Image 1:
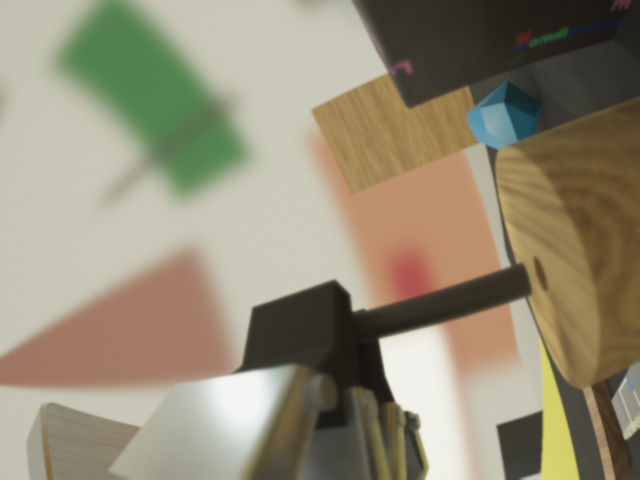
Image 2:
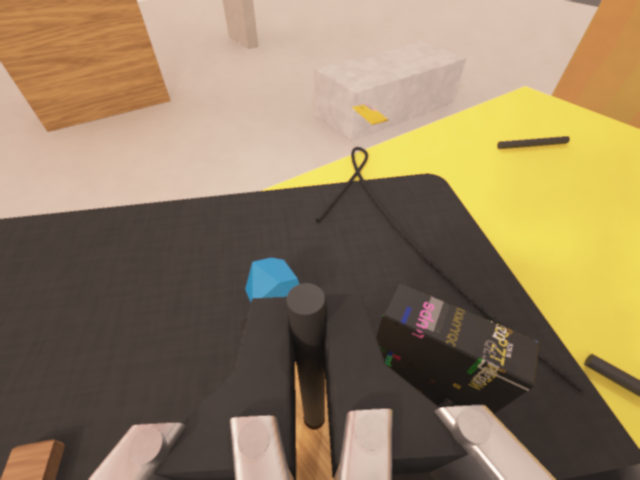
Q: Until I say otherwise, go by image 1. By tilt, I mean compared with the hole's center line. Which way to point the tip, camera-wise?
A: Away from the camera.

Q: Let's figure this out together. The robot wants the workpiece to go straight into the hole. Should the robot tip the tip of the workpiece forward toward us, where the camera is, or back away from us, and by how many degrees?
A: Back away from us, 2 degrees.

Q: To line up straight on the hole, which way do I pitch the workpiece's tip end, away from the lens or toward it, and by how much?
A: Away from the lens, 2°

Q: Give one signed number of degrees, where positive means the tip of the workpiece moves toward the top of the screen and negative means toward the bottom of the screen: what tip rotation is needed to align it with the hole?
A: 2

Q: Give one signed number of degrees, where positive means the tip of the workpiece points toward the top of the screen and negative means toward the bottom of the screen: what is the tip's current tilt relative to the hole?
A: -2
